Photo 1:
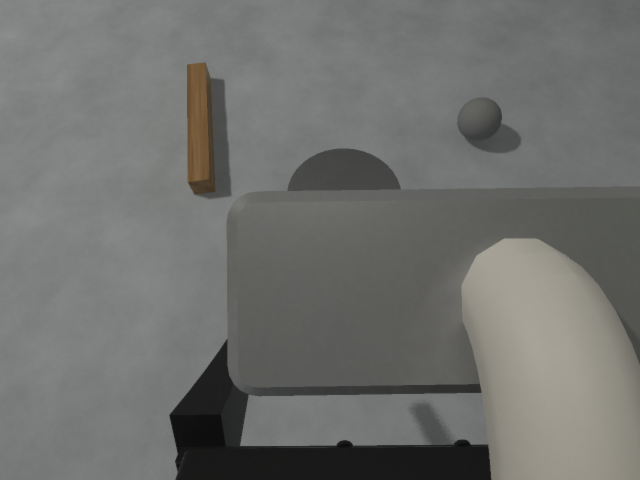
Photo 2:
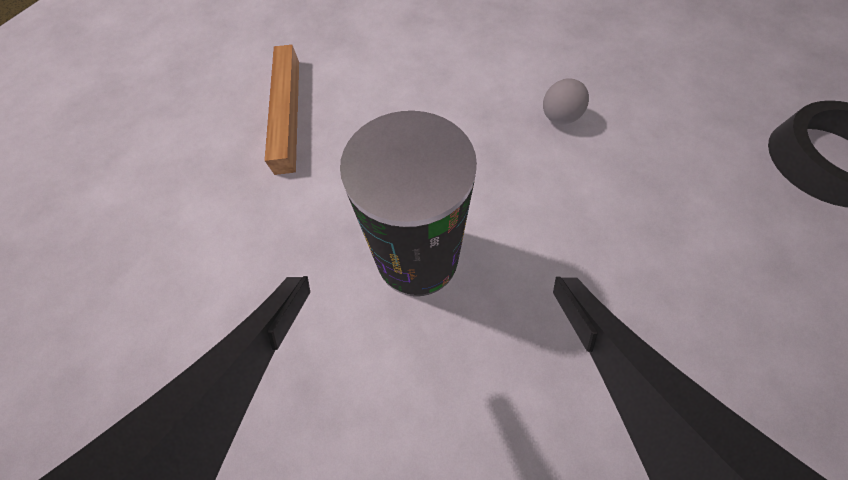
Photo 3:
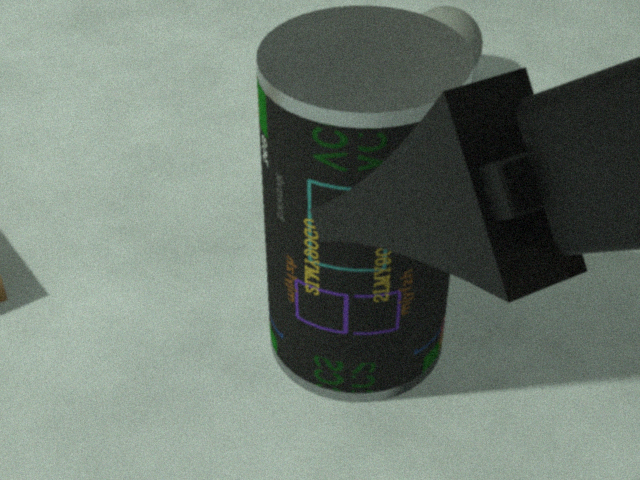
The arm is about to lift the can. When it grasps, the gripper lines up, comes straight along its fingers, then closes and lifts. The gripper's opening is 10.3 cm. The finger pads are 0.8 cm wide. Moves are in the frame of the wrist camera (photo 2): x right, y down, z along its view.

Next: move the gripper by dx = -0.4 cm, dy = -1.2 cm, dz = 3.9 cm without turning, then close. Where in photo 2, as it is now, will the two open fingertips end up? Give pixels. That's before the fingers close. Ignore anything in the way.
(327, 252) and (519, 252)

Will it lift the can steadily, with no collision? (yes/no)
no

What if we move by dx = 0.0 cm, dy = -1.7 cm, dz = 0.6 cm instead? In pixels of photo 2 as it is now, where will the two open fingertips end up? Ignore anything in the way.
(313, 243) and (548, 243)

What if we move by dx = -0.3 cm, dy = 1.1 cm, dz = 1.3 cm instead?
(313, 304) and (536, 305)

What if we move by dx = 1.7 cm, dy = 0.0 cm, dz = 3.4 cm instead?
(363, 275) and (560, 275)

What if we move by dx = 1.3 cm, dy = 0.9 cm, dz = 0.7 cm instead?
(343, 301) and (576, 302)
